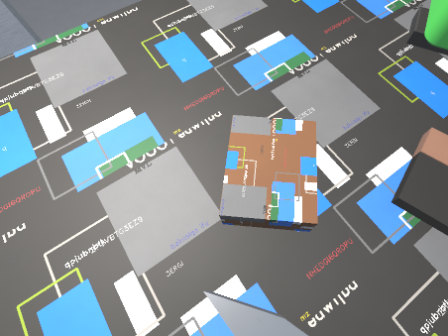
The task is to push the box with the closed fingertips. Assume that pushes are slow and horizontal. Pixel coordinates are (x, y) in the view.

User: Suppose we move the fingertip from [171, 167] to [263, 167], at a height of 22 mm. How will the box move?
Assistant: It slides along with almost no turn.
